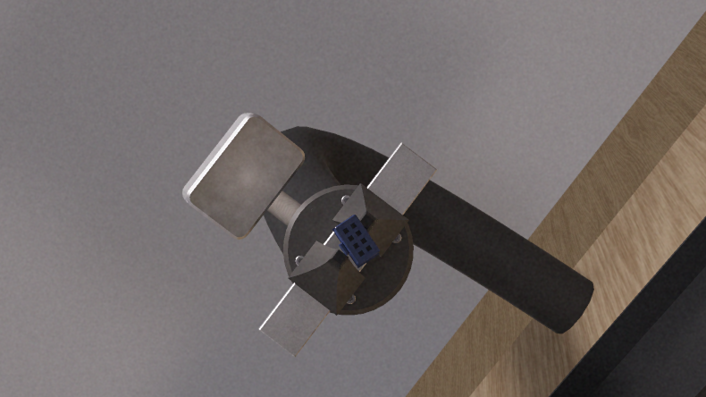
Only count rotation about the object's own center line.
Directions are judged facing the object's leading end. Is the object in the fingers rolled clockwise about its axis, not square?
Yes
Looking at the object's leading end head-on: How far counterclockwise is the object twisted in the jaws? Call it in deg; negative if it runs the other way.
-19
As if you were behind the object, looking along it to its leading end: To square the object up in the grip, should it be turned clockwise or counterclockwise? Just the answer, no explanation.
Clockwise
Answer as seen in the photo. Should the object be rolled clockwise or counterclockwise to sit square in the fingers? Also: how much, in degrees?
19 deg counterclockwise
